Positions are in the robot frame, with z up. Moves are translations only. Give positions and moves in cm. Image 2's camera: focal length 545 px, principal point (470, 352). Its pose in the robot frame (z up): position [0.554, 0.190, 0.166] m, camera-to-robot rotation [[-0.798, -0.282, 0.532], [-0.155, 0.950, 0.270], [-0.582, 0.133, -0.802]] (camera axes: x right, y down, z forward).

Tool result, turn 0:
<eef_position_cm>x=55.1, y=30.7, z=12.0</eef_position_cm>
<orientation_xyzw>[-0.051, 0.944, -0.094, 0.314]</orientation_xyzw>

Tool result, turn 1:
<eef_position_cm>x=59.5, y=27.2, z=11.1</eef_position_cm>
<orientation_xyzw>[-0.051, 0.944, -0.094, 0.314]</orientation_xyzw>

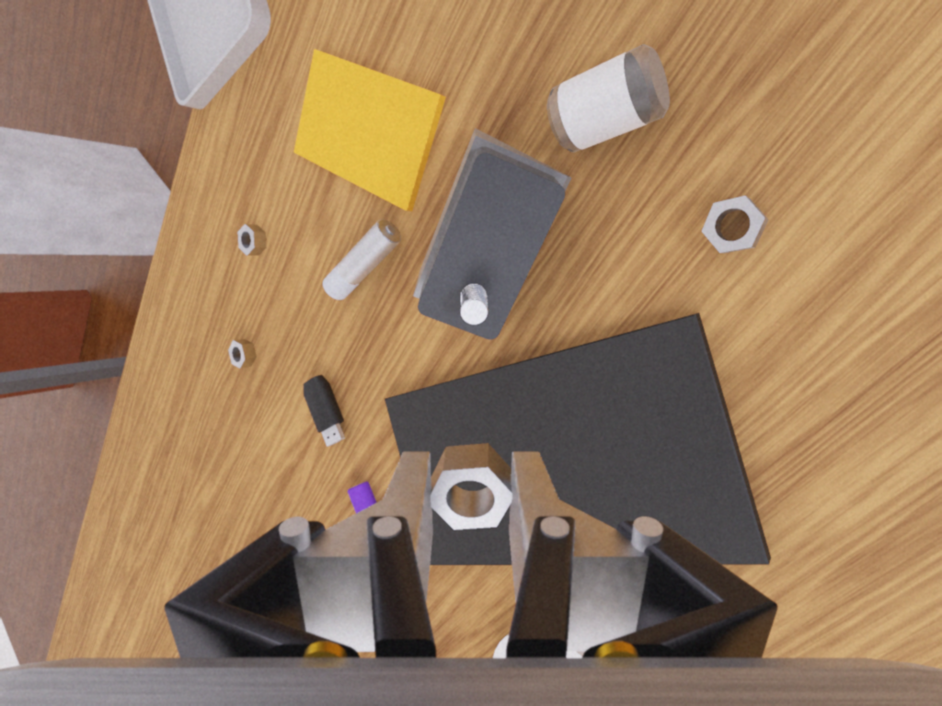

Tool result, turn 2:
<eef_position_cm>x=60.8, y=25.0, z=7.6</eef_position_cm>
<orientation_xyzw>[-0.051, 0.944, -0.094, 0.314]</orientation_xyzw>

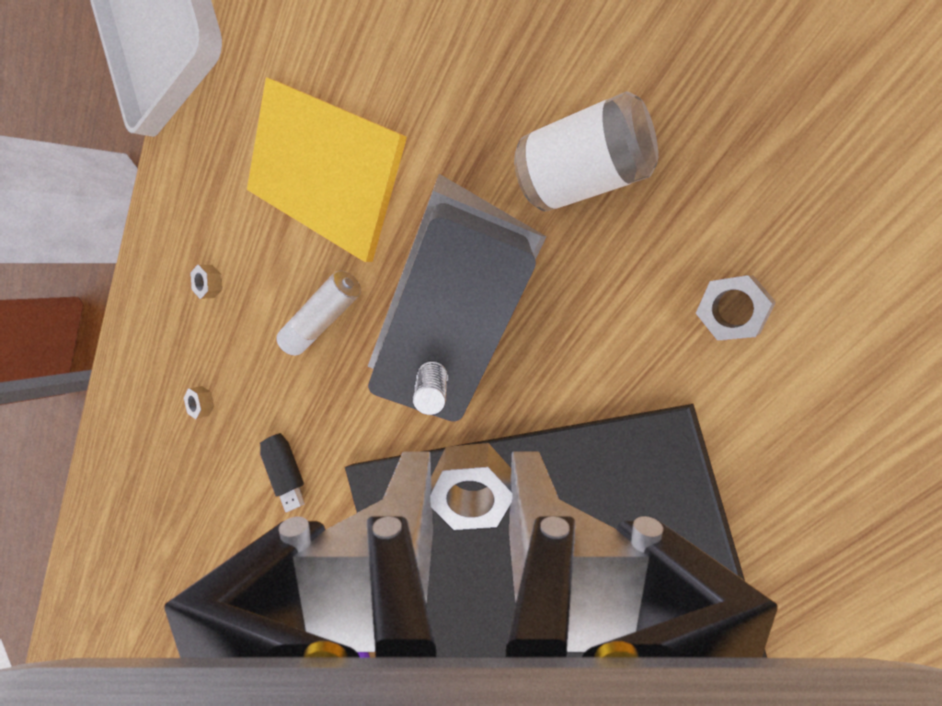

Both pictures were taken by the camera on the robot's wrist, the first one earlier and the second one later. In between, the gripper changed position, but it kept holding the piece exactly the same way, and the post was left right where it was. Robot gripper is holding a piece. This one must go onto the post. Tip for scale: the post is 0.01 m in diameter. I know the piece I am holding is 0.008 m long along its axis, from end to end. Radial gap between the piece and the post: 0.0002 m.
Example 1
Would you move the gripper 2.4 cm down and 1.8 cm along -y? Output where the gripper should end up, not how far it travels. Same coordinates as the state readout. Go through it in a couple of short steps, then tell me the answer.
Now at x=60.8, y=25.0, z=7.6
Move by x=0.0, y=-1.8, z=-2.4
x: 60.8 + 0.0 = 60.8
y: 25.0 - 1.8 = 23.2
z: 7.6 - 2.4 = 5.2
Answer: x=60.8, y=23.2, z=5.2
